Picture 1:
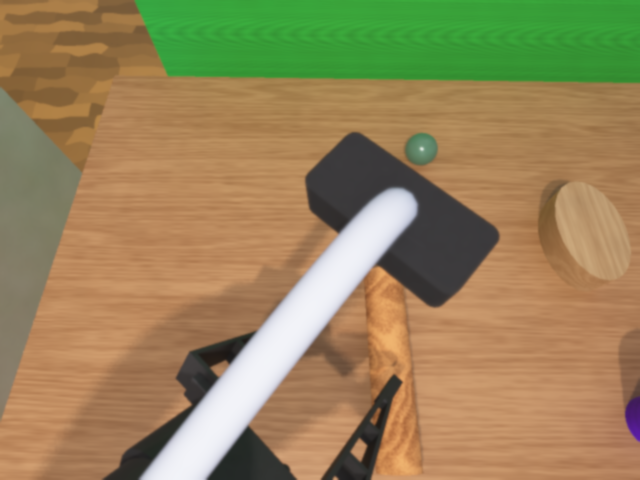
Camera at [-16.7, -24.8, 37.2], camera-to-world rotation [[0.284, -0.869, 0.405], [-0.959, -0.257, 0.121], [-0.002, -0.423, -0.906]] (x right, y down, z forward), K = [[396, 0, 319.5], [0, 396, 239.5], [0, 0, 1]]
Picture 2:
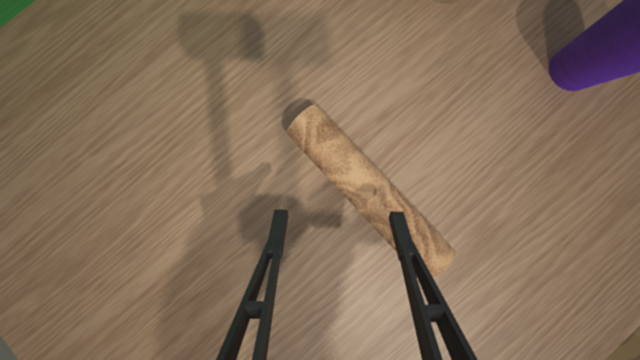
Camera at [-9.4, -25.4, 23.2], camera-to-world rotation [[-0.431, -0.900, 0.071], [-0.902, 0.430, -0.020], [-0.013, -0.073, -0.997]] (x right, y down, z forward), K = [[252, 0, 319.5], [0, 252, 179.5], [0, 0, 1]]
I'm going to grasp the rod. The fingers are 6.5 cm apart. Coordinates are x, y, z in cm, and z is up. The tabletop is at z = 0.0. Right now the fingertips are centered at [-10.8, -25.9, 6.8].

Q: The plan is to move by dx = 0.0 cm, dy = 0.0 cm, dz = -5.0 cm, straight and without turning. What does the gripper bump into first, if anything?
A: The rod
